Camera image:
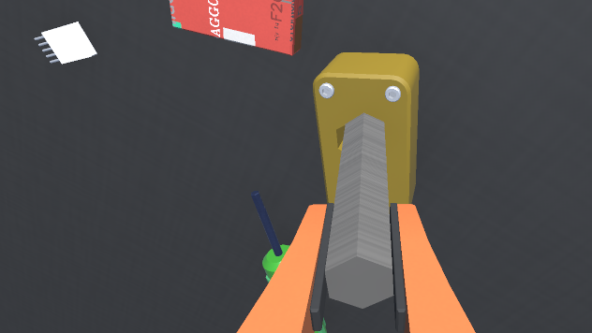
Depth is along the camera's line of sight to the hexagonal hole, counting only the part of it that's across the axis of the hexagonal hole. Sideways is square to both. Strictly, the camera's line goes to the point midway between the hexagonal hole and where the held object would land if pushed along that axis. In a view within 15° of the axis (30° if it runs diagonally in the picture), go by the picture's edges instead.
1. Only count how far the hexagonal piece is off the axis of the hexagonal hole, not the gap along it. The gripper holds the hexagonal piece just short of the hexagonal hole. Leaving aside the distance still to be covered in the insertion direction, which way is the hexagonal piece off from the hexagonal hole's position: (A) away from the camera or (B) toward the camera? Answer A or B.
B

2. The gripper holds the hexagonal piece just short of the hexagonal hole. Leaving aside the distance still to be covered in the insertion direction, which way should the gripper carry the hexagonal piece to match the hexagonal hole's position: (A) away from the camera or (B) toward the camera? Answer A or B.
A

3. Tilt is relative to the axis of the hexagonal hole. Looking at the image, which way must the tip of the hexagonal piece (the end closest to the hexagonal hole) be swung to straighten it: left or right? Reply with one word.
right

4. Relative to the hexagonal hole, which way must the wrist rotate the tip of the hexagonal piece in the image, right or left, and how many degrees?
Right, 10 degrees

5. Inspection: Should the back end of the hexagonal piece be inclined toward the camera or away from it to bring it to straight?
The back end should be inclined 7° away from the camera.

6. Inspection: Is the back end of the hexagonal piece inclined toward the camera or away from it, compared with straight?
The back end is inclined 7° toward the camera.

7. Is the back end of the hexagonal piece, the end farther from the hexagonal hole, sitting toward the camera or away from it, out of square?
Toward the camera

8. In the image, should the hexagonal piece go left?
Yes
